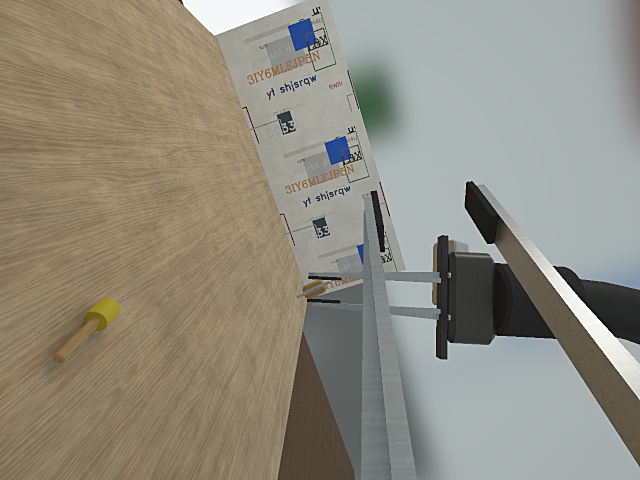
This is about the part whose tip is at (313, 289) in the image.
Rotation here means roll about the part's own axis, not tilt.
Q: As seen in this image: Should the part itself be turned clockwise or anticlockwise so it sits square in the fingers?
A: clockwise
